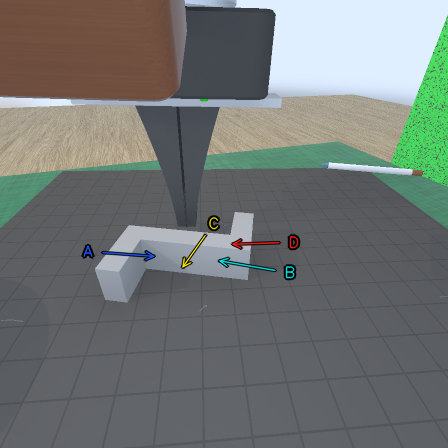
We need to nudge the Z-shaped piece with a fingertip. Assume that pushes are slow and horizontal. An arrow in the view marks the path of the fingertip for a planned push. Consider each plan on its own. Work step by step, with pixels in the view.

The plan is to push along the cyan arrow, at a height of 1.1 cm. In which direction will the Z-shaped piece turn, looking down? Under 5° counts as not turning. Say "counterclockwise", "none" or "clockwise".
Center of mass: (187, 252)
Path: (275, 270) to (220, 260)
Looking along the push, its line passes 0.1 cm left of the center of mass.
That leaves almost no lever to turn it.
Answer: none

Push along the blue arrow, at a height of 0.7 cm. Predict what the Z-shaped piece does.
Center of mass: (187, 252)
Path: (102, 252) to (153, 256)
The line of the push goes through the center of mass.
That leaves almost no lever to turn it.
Answer: It slides along with almost no turn.
